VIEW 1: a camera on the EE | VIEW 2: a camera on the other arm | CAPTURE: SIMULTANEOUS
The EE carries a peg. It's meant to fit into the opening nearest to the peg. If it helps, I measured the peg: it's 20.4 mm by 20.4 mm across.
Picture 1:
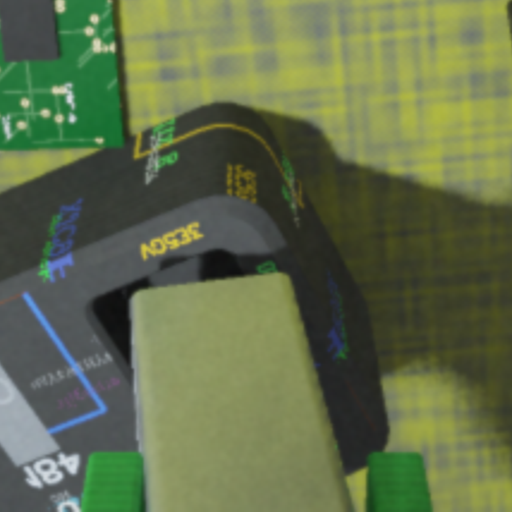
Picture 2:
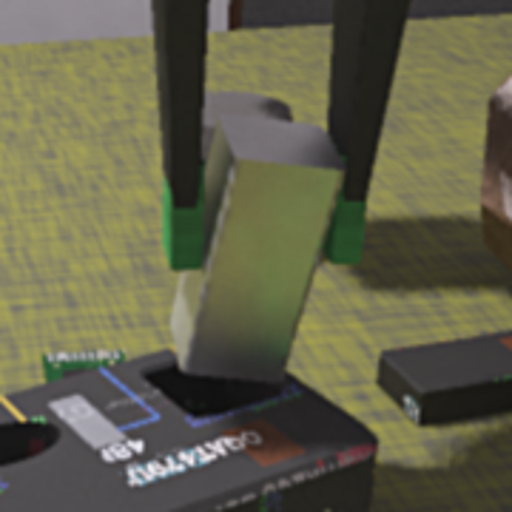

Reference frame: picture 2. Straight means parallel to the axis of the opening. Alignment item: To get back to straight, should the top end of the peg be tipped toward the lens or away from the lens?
The top end should be tipped 2.4° away from the lens.

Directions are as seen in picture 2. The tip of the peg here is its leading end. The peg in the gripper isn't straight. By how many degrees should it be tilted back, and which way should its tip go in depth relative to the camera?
2.4°, tip toward the camera

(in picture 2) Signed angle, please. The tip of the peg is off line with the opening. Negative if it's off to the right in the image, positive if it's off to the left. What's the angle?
9.7°

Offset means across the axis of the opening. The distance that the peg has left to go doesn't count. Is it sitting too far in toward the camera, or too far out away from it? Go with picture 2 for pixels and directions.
Too far out away from it

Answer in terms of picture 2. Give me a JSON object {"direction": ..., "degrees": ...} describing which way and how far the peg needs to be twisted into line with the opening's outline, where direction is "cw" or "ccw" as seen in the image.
{"direction": "ccw", "degrees": 26.0}

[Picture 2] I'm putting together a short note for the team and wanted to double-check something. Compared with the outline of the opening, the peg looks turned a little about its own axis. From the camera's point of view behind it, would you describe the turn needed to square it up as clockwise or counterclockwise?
Counterclockwise

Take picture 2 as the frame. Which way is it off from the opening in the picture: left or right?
Right
